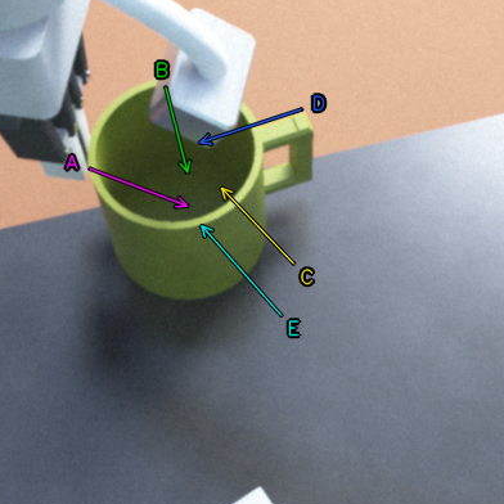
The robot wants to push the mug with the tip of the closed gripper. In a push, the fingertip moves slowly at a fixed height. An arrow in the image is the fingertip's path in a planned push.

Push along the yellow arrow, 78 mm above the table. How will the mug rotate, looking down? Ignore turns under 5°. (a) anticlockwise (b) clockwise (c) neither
c
